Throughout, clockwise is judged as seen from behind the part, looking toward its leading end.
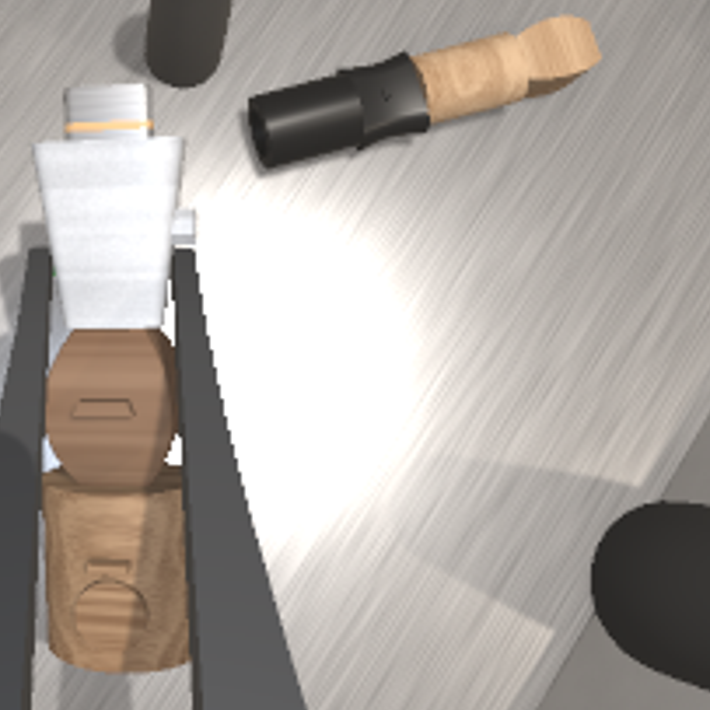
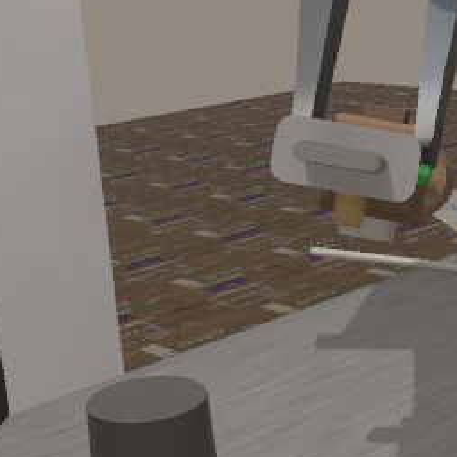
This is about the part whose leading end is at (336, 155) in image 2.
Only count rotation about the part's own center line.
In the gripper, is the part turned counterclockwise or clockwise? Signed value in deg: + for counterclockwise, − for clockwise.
+11.1

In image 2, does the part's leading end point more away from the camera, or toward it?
Toward
